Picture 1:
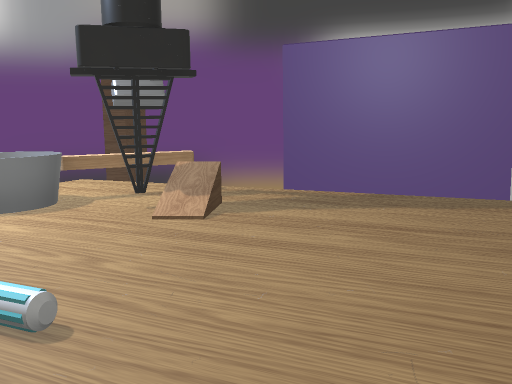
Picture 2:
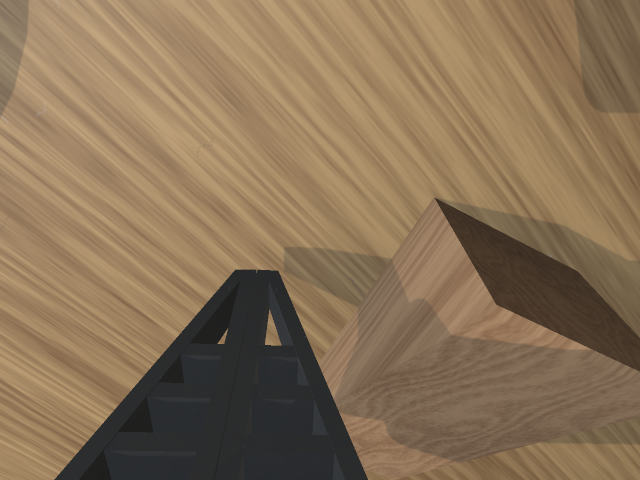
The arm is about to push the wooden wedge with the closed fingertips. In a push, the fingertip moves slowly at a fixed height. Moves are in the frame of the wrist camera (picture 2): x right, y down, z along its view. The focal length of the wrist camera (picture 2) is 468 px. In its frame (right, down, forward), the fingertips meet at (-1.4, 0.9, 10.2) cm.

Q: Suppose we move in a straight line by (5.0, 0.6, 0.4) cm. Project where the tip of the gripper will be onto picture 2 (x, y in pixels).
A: (479, 307)

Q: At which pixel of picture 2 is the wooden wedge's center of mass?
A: (449, 364)

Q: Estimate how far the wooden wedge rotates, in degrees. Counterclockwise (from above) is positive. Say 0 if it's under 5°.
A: -29

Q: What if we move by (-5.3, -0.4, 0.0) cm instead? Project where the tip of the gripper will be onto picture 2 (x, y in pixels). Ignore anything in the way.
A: (13, 263)
